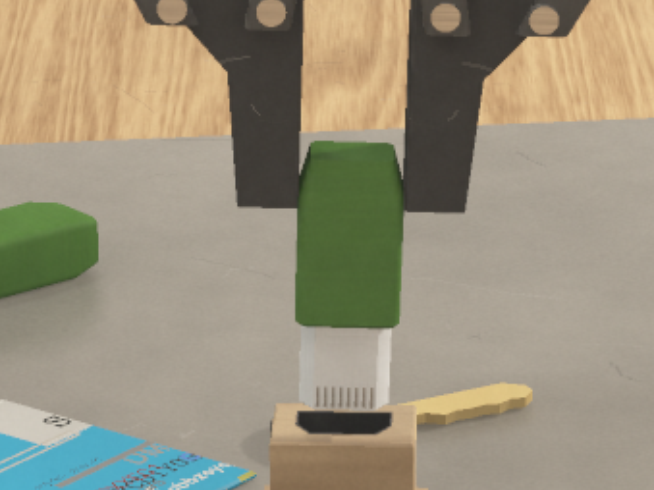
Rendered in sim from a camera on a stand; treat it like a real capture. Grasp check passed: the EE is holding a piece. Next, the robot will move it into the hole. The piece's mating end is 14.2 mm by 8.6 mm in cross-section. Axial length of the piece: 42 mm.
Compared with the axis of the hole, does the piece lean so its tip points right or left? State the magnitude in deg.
left, 2°
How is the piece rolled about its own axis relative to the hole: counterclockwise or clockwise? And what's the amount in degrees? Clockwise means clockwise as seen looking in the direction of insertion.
counterclockwise, 3°
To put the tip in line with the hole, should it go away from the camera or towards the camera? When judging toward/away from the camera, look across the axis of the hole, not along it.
away
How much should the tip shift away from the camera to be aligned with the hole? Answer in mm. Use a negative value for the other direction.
4
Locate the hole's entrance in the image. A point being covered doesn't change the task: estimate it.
(343, 423)
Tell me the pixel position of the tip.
(343, 400)
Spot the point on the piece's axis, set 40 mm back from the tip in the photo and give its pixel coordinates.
(352, 162)
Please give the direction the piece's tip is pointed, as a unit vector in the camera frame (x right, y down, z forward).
[-0.05, 0.93, 0.36]
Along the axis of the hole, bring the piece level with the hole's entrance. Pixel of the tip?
(343, 432)
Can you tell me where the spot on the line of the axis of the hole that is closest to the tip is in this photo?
(343, 391)
